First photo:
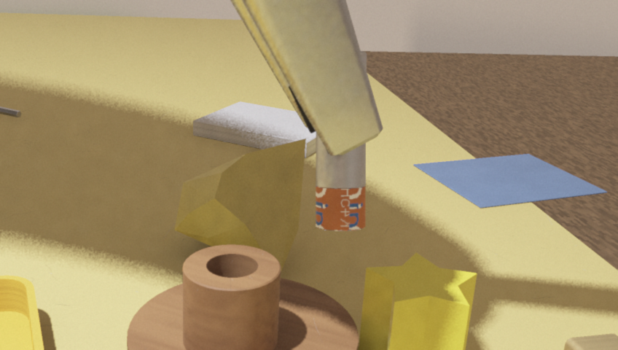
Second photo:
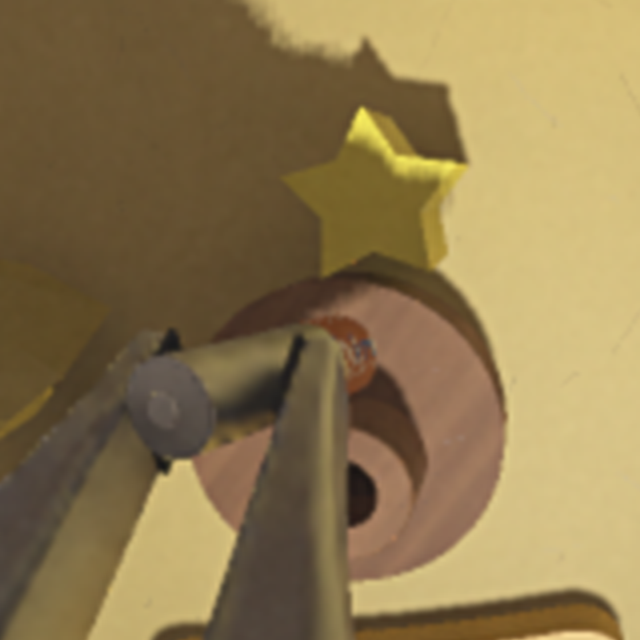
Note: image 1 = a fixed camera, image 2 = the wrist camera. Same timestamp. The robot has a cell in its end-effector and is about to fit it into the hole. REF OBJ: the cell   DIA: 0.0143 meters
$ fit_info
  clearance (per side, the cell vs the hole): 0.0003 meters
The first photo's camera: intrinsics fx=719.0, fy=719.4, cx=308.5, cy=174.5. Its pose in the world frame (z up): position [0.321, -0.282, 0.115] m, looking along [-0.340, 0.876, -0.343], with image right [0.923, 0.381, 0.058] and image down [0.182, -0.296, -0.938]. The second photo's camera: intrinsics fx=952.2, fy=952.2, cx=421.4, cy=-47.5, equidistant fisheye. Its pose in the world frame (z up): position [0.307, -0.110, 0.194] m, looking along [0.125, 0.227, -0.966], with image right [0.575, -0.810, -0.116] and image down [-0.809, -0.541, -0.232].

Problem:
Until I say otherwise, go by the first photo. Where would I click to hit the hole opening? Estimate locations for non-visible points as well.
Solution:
(232, 265)

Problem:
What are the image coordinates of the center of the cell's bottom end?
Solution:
(340, 227)

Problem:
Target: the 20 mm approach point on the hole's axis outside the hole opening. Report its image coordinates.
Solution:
(233, 201)

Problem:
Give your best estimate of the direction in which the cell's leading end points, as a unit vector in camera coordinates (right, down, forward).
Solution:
[0.00, 1.00, 0.09]

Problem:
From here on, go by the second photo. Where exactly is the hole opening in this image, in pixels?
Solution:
(339, 494)

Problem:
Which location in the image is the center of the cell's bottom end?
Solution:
(340, 354)

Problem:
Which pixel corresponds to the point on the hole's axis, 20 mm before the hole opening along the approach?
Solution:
(316, 529)

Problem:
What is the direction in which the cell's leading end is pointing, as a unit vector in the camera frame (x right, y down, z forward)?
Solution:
[0.37, 0.22, 0.90]

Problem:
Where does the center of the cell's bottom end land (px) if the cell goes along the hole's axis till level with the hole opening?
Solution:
(352, 342)

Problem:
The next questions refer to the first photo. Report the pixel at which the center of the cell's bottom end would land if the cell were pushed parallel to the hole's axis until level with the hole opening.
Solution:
(337, 264)

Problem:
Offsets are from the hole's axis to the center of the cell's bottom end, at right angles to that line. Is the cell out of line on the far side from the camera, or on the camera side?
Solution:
On the far side from the camera, 4 mm.

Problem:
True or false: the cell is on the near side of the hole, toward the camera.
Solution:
False

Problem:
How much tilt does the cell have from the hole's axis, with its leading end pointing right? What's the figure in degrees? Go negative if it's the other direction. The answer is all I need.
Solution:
3

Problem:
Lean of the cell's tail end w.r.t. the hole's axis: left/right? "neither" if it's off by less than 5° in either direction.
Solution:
neither

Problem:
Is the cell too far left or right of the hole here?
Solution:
right

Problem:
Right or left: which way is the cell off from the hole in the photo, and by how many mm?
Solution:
Right, 31 mm

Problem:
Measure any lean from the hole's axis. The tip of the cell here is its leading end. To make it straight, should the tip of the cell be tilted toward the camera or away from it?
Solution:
The tip should be tilted 15° away from the camera.

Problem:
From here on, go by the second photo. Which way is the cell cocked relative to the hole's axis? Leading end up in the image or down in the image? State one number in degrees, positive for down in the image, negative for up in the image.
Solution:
0

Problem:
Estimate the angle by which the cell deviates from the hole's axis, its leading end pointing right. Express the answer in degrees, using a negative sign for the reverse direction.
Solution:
15
